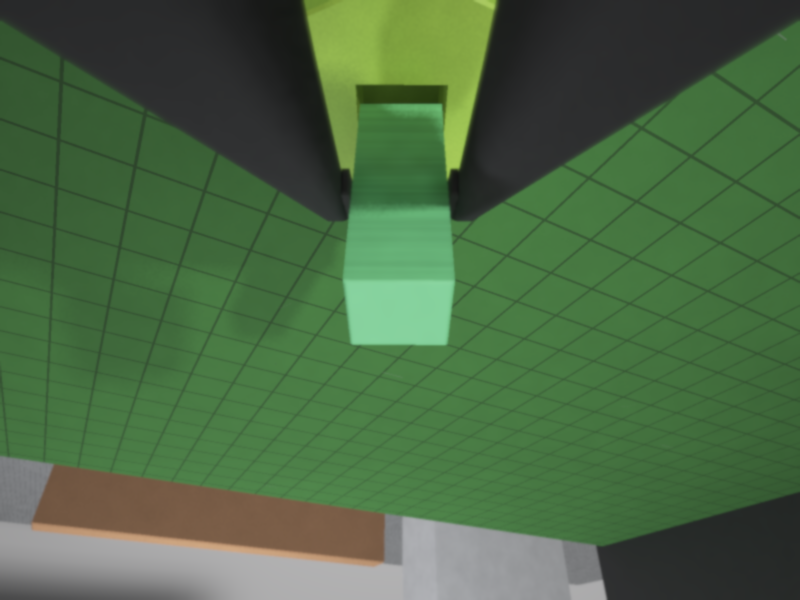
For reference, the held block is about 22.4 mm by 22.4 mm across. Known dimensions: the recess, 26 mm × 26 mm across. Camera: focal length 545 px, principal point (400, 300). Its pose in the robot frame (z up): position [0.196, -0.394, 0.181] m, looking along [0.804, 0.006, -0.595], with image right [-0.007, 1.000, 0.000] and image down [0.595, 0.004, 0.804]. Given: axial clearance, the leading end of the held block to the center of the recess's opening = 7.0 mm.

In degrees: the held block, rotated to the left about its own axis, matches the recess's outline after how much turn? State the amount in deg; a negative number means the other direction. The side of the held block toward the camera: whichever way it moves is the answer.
0

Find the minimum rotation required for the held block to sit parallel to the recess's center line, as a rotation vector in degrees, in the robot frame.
[0, 3, 0]

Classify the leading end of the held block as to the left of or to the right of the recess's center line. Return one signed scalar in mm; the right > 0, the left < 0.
-0.2

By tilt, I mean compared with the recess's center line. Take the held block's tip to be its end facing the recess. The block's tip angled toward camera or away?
away

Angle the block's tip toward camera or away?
toward

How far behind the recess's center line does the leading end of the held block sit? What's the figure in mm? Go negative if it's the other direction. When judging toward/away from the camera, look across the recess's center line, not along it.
-0.3

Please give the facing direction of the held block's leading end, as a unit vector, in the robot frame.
[0.05, 0.01, -1.00]

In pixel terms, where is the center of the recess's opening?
(401, 124)

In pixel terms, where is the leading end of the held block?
(400, 138)

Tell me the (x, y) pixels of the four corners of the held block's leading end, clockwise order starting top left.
(362, 104), (439, 104), (435, 168), (365, 168)

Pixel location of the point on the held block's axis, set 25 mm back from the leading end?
(400, 194)

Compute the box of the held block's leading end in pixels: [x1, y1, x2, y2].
[362, 104, 439, 168]

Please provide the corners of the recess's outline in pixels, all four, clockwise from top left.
(355, 84), (448, 85), (441, 159), (360, 158)

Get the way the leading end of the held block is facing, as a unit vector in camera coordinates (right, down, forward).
[0.01, -0.77, 0.63]

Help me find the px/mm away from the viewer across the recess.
2.9

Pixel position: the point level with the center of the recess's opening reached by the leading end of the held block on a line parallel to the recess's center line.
(400, 123)

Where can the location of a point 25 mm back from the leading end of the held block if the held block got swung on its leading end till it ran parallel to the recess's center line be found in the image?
(400, 197)
